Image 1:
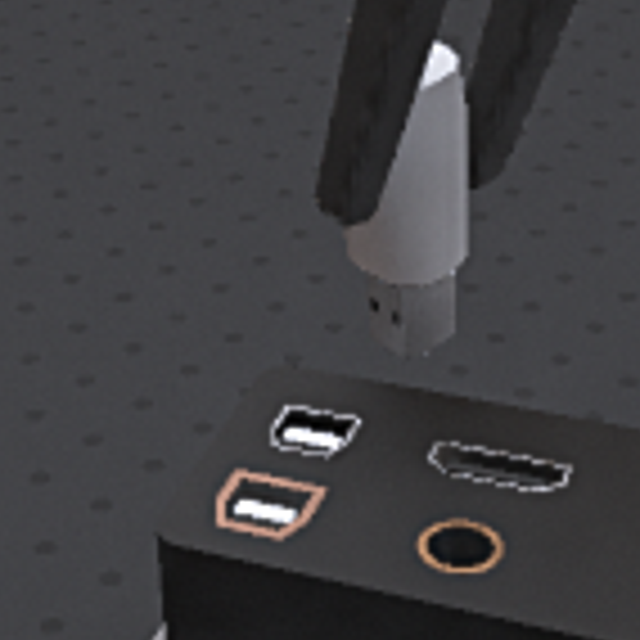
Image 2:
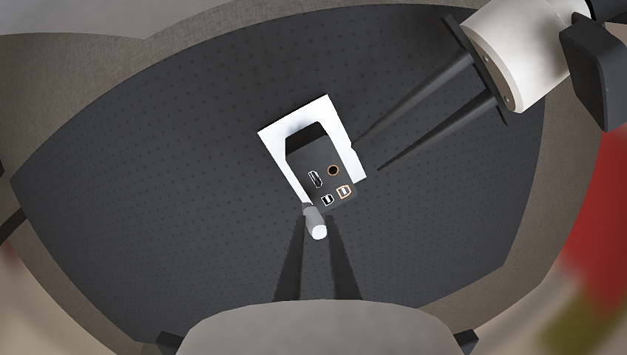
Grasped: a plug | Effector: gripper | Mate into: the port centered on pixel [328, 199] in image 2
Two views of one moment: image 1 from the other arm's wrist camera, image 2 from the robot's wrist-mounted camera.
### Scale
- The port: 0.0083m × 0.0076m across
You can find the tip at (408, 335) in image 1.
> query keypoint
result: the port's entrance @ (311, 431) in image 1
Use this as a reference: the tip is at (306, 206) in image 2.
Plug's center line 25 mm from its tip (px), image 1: (403, 157)
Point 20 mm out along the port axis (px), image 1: (310, 277)
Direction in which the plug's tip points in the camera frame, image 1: [0.09, 0.71, 0.70]
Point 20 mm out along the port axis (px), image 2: (332, 213)
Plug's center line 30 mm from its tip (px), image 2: (316, 226)
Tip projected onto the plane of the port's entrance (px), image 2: (306, 203)
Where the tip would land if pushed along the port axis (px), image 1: (408, 365)

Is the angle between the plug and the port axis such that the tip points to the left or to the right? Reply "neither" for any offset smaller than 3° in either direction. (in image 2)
Left

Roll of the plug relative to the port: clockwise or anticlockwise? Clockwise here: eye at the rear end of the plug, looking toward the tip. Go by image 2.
Clockwise

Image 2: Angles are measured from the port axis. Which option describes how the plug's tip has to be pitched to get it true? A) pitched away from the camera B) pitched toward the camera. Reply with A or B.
B

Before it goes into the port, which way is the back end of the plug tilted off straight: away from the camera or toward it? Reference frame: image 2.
The back end is tilted 2° toward the camera.

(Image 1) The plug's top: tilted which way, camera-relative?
Toward the camera.

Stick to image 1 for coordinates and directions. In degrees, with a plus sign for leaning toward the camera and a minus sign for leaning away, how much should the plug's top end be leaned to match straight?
-8°

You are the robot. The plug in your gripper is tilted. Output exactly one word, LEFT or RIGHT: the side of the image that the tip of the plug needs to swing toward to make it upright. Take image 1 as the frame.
LEFT

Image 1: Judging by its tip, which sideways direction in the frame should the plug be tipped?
Left
